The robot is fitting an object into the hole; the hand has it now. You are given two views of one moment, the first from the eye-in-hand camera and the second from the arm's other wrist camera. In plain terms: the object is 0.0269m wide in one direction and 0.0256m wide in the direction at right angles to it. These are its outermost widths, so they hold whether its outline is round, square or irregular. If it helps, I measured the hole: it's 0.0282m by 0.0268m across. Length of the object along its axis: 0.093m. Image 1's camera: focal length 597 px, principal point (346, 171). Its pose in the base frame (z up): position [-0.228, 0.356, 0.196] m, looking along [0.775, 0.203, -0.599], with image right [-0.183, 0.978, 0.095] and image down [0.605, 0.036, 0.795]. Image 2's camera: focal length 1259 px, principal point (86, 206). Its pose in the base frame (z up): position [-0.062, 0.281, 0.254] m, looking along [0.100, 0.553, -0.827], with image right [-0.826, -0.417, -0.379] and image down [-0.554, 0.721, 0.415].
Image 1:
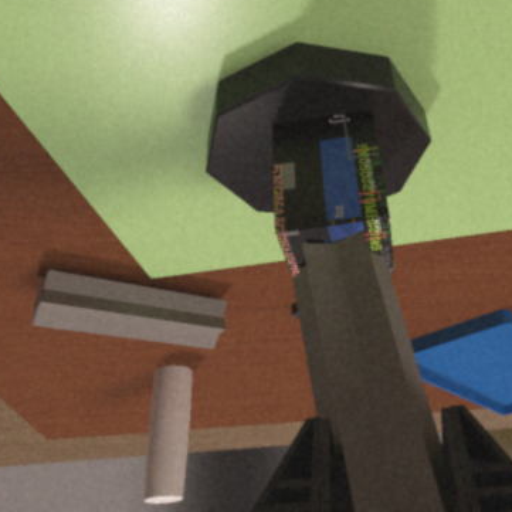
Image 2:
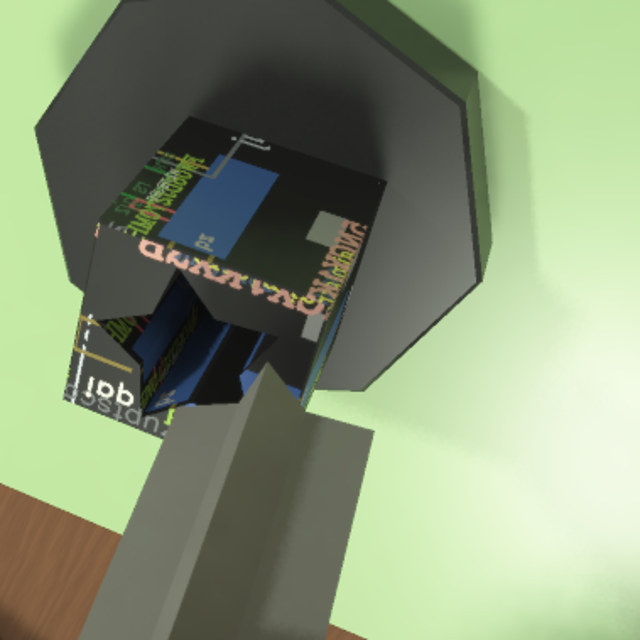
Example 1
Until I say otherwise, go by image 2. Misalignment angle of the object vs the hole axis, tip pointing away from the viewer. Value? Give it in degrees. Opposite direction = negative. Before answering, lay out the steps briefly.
If it were straight, the object would be seen about 38° from end-on
It's seen about 45° from end-on
Its tail end leans 45 - 38 = 7° away from the viewer, so its tip points toward the viewer
Answer: -7

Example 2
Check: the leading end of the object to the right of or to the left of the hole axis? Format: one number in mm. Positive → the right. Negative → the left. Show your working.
Tip at (276, 439), hole at (187, 355)
Gap along the axis ≈ 10.2 mm
Pushed straight in, it lands at (294, 398)
Its miss has a component of 115.0 px to the right
Scale that way ≈ 7.02 px/mm
Offset = 115.0 / 7.02 = 16.4 mm
Answer: 16.4
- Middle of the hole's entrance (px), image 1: (339, 254)
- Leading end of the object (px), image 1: (336, 257)
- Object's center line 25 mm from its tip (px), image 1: (356, 339)
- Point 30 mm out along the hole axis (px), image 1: (348, 347)
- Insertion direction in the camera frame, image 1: [-0.09, -0.80, 0.60]
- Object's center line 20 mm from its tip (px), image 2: (241, 548)
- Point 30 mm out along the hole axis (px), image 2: (113, 477)
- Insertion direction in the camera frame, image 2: [0.38, -0.42, 0.83]
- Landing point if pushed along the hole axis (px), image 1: (333, 226)
